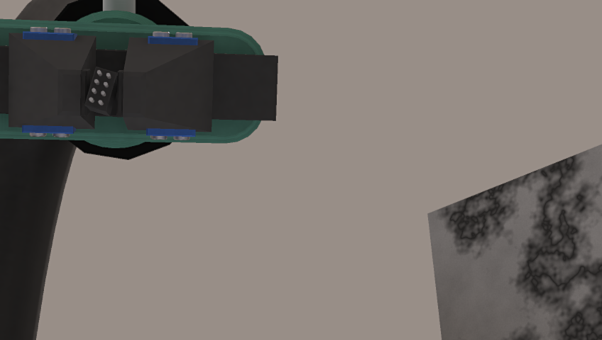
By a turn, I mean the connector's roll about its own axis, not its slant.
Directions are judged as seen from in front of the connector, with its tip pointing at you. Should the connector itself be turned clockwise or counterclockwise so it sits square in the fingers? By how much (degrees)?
counterclockwise, 15 degrees
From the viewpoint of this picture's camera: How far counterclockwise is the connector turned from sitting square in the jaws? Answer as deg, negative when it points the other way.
-15
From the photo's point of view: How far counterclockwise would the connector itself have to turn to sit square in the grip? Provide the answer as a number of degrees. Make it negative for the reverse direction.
+15
